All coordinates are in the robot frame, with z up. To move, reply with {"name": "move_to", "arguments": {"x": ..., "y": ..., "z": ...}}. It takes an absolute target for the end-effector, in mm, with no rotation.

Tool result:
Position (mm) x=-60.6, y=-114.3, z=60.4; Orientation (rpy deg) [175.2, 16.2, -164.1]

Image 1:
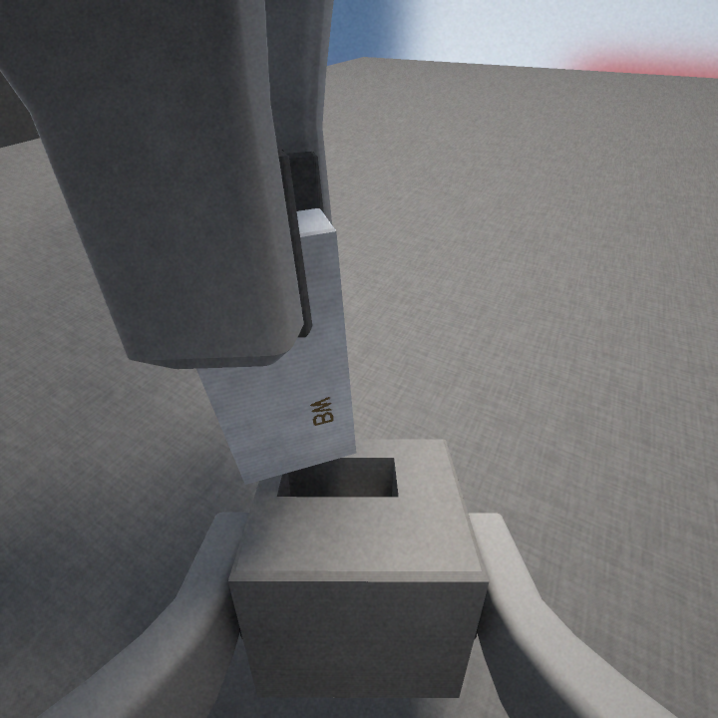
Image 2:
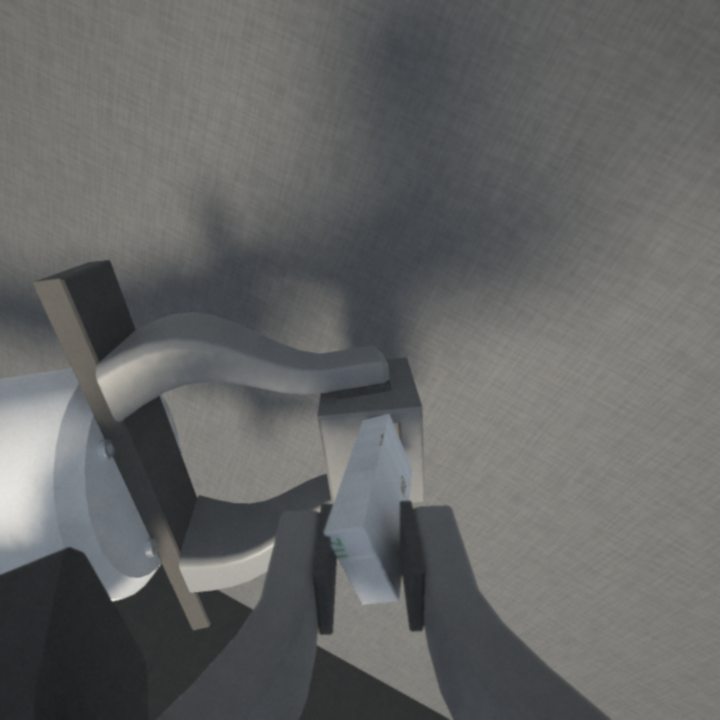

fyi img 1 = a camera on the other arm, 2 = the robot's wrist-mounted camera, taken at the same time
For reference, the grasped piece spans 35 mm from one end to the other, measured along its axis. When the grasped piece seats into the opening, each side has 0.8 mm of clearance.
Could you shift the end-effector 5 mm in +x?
{"name": "move_to", "arguments": {"x": -55.6, "y": -114.3, "z": 60.4}}

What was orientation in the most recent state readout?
[175.2, 16.2, -164.1]
